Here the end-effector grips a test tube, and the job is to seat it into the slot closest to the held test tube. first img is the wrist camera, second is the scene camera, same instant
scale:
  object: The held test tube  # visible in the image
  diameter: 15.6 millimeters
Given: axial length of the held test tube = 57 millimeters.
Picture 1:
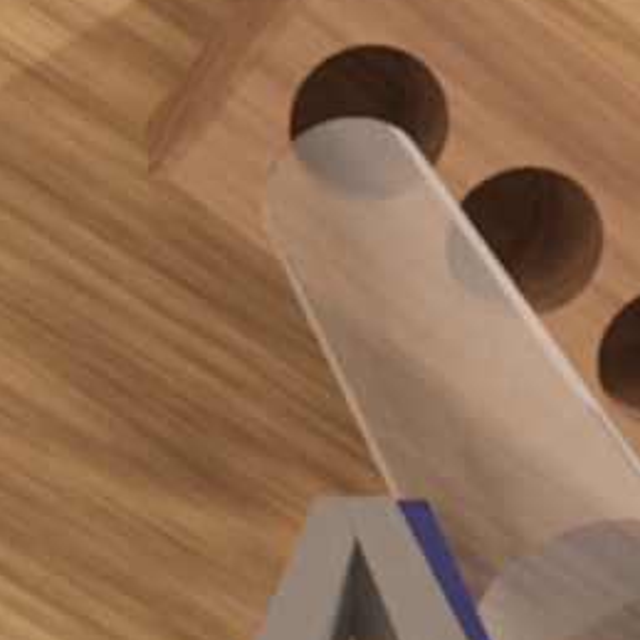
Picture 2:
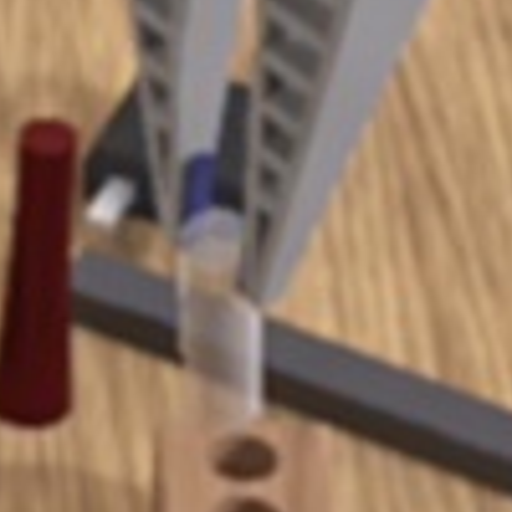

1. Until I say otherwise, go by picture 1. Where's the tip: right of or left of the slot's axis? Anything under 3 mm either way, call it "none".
Left
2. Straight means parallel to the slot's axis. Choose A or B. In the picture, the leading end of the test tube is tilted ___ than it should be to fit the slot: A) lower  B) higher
B
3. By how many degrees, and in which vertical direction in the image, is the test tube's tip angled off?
15° up
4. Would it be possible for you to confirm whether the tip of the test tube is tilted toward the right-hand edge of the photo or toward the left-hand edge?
It is tilted toward the left-hand edge.
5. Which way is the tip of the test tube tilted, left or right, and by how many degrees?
Left, 9 degrees
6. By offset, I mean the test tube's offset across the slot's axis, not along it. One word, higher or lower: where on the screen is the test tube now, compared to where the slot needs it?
lower
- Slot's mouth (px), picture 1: (369, 124)
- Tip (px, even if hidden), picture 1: (341, 190)
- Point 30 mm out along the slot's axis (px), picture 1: (422, 188)
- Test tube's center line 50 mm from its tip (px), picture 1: (546, 540)
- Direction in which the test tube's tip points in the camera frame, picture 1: [-0.14, -0.50, 0.85]
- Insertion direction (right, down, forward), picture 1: [0.01, -0.26, 0.96]
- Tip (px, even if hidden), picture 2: (222, 406)
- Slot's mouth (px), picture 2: (242, 458)
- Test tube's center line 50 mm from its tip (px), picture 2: (218, 264)
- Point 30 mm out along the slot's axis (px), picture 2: (257, 348)
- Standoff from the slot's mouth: 13.2 mm
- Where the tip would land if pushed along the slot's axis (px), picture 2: (216, 453)
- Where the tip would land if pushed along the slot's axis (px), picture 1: (324, 162)
